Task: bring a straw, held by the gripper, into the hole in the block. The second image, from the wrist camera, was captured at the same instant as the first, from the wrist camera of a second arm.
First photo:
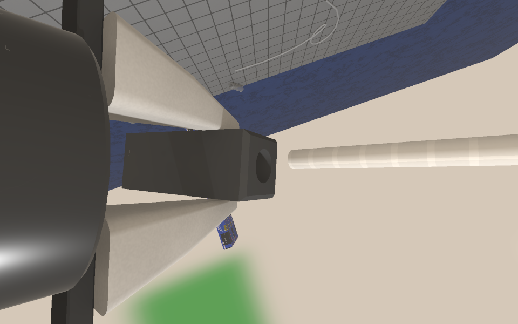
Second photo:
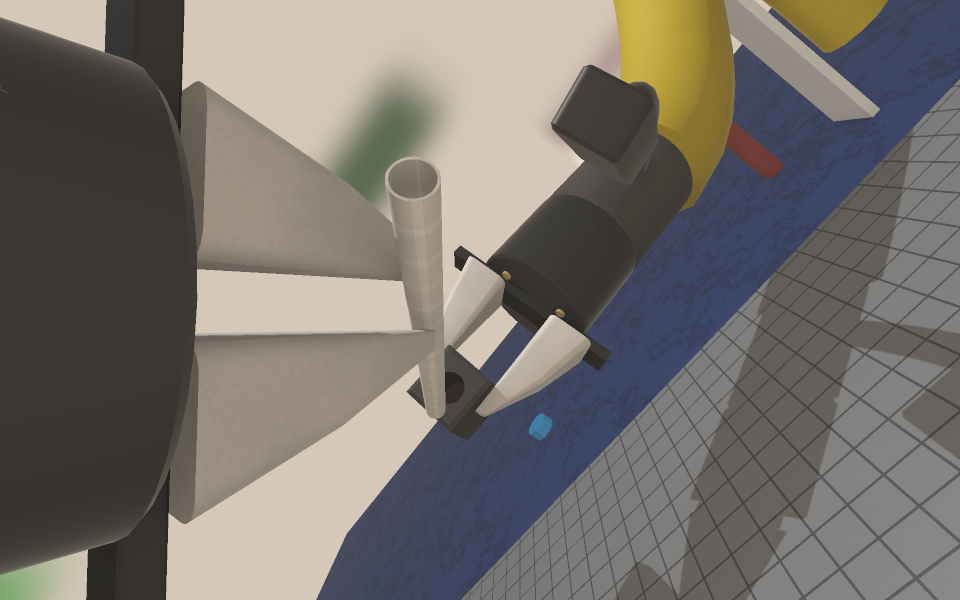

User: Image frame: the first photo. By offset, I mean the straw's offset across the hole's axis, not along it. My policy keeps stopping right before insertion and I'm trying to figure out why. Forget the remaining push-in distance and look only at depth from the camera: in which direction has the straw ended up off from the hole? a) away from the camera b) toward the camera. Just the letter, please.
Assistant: a
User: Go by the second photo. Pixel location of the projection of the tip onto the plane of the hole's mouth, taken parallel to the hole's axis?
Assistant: x=439, y=411
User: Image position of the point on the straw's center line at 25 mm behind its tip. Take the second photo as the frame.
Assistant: x=434, y=394
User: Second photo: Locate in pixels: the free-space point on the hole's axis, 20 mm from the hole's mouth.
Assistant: x=441, y=380
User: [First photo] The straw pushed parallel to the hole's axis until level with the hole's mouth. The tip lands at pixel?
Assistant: x=275, y=159
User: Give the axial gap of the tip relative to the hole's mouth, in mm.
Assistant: 8.7
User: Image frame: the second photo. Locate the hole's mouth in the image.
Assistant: x=448, y=387
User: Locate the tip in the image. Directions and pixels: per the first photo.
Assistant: x=292, y=159
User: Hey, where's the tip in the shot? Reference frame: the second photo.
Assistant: x=435, y=408
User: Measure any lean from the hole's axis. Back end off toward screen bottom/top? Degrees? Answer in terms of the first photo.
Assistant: Toward screen top, 3°
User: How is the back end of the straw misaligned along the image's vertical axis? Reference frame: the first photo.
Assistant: Tilted up
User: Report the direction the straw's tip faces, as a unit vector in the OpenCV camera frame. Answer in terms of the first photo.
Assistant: [-0.78, 0.03, 0.63]
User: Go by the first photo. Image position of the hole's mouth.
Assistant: x=264, y=166
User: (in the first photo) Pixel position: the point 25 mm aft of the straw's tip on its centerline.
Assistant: x=349, y=157
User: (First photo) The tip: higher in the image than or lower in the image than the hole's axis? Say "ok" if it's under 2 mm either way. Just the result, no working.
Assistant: Higher
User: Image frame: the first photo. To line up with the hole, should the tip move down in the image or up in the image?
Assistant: Down
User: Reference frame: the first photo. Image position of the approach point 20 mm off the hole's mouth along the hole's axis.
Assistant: x=310, y=167
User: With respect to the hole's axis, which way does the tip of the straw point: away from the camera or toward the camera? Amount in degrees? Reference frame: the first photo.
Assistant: 11° away
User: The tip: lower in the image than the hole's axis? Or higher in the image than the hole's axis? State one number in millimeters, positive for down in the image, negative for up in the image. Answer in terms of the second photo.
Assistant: 10.4
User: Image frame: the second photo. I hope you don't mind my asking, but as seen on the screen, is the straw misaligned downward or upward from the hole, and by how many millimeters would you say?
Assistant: Downward, 10.4 mm
